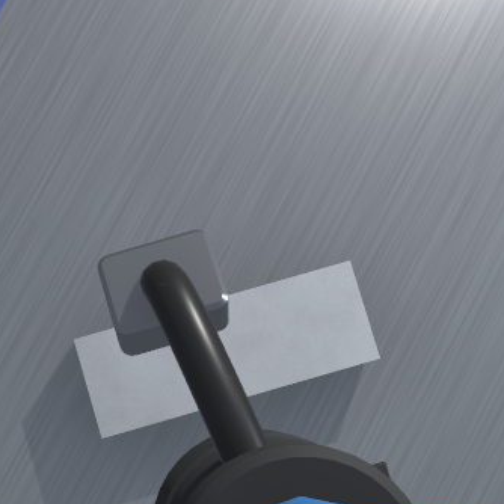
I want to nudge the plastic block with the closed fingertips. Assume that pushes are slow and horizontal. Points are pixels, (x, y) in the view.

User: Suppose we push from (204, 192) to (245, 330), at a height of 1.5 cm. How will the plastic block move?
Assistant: It slides, and turns clockwise by about 15° (seen from above).
